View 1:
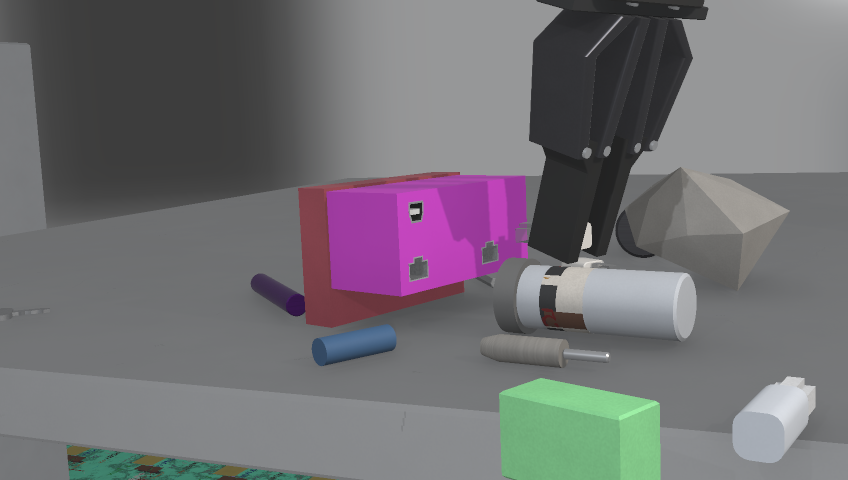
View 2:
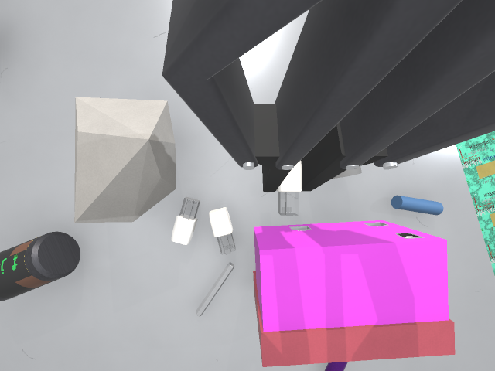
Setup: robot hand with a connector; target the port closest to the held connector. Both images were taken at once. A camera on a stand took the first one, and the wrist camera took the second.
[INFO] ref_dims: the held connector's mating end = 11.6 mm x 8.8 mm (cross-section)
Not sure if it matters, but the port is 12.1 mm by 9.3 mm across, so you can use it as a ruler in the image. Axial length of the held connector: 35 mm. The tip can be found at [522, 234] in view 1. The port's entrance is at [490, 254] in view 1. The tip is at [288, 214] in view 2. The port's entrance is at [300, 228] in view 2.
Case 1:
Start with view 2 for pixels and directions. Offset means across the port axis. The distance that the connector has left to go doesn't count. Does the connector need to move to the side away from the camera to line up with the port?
Yes

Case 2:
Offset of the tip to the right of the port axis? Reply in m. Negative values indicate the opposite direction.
-0.008

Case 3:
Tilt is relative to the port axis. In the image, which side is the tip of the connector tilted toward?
Left

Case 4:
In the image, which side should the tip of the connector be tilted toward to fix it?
Right

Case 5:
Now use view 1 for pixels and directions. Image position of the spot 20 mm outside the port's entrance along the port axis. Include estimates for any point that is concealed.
[524, 256]

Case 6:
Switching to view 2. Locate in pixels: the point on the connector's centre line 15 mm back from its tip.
[288, 191]

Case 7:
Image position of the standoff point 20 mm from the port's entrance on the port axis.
[299, 199]

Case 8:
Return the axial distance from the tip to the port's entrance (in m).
0.012

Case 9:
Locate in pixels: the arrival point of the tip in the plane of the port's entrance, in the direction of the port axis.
[288, 232]

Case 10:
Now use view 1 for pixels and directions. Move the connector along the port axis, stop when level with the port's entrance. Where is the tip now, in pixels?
[501, 232]

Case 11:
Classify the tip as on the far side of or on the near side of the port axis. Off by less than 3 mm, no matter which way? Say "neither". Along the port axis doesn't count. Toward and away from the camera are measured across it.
Far side

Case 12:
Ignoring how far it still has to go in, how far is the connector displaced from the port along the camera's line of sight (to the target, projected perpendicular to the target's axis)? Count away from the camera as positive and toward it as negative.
+9 mm
